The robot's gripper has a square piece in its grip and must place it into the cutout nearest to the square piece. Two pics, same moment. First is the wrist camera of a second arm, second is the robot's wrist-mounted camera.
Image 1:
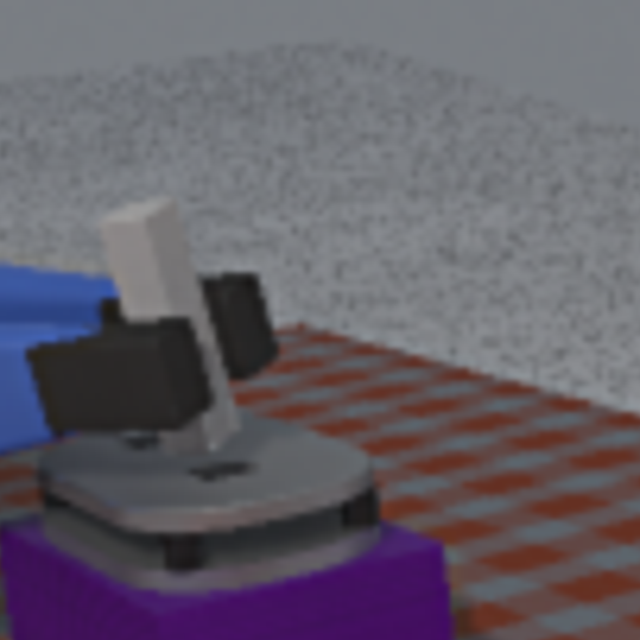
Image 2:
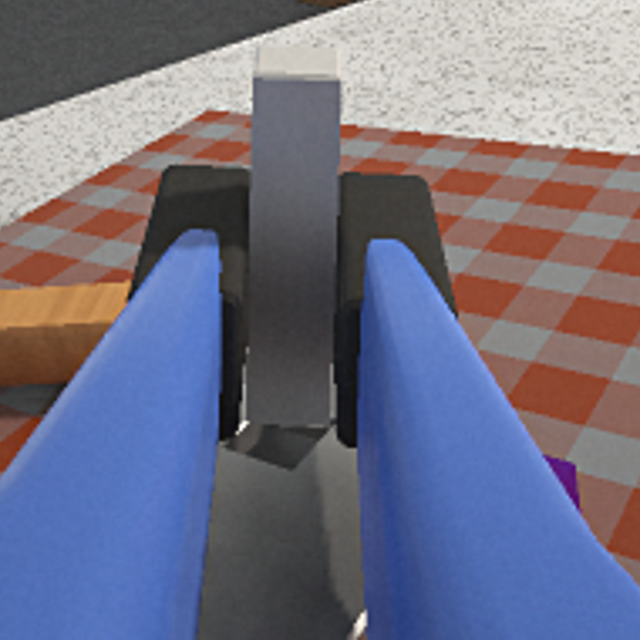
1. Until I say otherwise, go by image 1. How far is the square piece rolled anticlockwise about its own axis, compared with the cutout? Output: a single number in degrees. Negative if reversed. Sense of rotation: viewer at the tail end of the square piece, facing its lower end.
31.6
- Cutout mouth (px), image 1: [223, 469]
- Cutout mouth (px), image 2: [279, 432]
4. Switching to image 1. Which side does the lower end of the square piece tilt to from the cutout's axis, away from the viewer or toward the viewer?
Away
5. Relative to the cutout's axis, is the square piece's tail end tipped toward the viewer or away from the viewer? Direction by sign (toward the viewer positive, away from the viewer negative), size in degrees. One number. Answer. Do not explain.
4.8
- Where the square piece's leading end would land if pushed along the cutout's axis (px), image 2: [294, 442]
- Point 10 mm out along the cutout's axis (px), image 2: [265, 326]
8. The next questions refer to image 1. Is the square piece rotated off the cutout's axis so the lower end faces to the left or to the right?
Right
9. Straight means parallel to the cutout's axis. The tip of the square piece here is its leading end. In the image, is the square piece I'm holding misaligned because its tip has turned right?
Yes
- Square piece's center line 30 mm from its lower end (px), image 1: [139, 220]
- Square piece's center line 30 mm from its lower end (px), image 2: [297, 76]
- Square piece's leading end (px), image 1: [203, 442]
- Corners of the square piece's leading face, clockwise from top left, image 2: [249, 372], [328, 376], [330, 431], [245, 426]
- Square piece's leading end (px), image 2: [288, 400]
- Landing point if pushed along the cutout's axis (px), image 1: [206, 472]
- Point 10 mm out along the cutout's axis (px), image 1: [214, 393]
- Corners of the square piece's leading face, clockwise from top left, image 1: [165, 454], [195, 432], [241, 429], [211, 452]
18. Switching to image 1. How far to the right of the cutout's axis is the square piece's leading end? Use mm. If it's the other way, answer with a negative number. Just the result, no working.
-2.1
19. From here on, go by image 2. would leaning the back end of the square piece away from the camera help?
yes
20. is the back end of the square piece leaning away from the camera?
no
